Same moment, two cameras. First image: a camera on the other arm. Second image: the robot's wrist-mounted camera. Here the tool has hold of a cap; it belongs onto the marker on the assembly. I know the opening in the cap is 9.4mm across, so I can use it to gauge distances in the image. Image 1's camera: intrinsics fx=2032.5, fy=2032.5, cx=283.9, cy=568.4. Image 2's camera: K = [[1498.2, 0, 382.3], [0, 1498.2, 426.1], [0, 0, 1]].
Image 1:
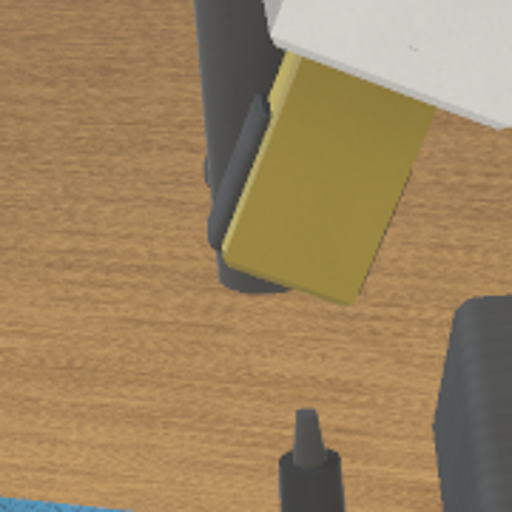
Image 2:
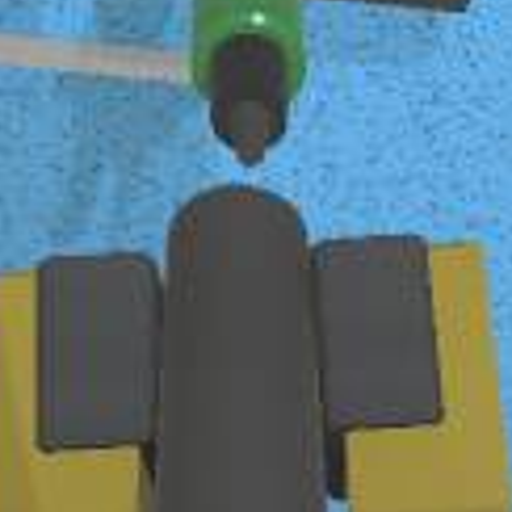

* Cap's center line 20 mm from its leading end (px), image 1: (257, 117)
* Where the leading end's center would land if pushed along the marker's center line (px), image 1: (280, 417)
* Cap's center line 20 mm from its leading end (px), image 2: (239, 388)
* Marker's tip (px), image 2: (250, 156)
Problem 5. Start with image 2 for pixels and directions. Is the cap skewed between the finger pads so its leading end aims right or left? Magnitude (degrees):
0 degrees
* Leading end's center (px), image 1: (269, 276)
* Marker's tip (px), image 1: (306, 412)
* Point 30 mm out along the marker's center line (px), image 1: (291, 186)
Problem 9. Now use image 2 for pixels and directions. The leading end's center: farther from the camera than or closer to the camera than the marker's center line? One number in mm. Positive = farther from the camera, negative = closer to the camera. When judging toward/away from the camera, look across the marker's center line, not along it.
-3.4
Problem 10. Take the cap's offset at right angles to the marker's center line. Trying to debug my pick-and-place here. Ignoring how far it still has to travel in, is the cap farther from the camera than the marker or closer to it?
Closer
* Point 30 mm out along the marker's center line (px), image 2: (254, 347)
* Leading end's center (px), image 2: (238, 241)
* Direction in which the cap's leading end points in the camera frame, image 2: [-0.08, -0.68, 0.73]
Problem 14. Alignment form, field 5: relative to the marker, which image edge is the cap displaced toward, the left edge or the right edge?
Left edge
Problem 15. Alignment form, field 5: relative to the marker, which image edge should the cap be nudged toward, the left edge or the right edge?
Right edge
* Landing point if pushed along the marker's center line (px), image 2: (237, 127)
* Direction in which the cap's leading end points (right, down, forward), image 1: [0.07, 0.87, 0.49]
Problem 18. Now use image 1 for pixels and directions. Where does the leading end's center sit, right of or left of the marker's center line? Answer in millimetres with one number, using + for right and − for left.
-3.4
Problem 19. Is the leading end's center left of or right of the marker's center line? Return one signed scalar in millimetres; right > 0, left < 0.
-3.4
